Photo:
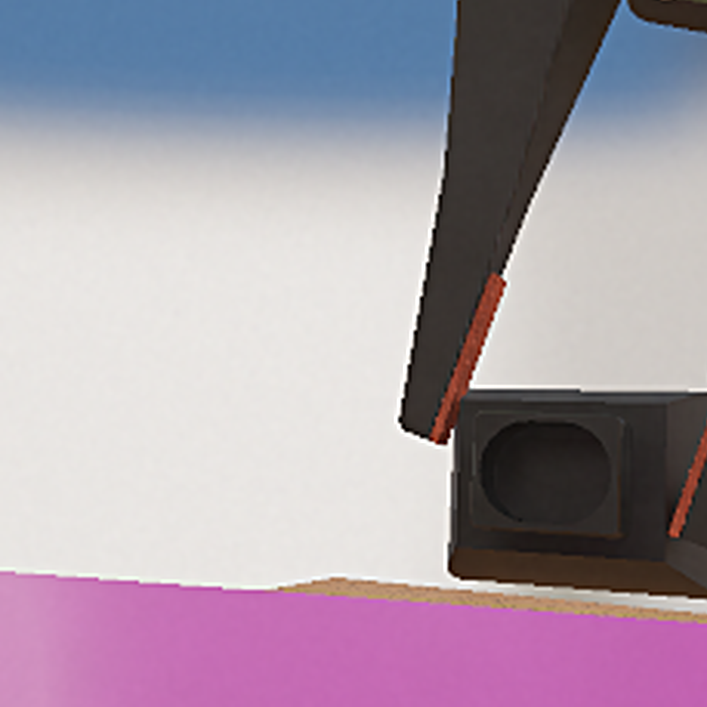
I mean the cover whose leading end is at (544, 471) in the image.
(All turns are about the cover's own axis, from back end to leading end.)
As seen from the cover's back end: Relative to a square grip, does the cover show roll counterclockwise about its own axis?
no
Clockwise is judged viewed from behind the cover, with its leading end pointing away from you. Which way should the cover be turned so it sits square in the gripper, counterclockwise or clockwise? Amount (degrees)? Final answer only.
counterclockwise, 18.4°
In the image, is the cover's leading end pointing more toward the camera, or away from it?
toward
